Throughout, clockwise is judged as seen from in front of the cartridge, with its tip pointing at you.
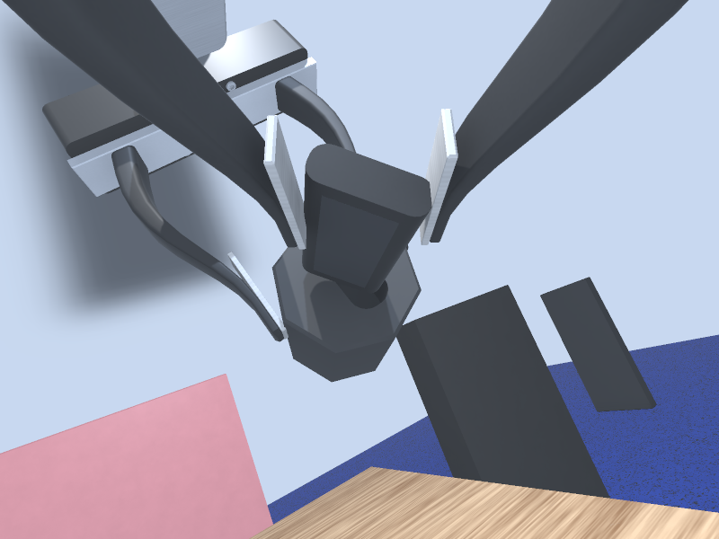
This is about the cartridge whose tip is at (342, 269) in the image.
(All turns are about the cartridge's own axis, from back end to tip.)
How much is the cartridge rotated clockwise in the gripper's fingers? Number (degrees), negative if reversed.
-19
